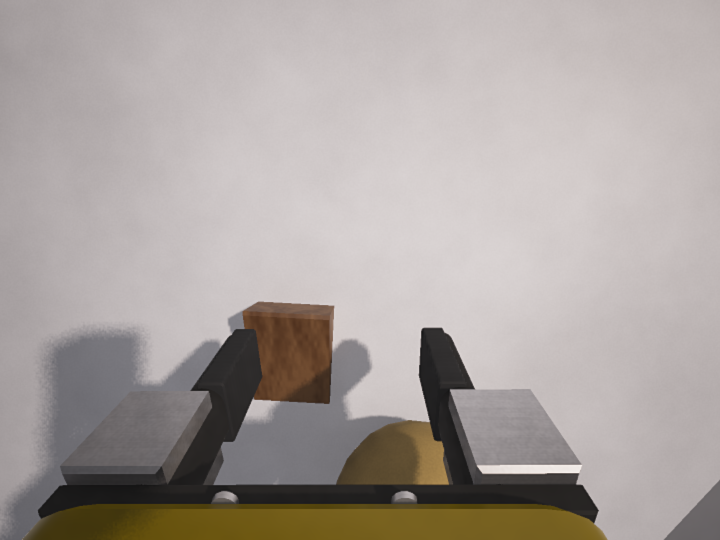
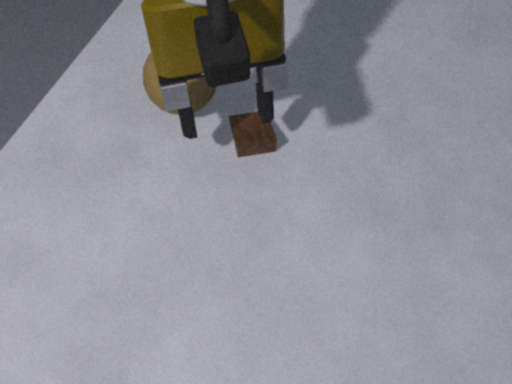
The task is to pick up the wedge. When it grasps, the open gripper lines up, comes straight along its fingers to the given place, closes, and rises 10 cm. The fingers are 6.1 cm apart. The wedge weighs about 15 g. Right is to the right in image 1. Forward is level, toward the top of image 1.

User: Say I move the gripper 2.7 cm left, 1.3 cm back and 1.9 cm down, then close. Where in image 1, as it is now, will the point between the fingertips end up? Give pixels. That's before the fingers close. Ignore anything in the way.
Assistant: (282, 367)

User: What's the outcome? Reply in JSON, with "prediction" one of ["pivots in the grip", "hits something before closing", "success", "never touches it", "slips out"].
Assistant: {"prediction": "never touches it"}
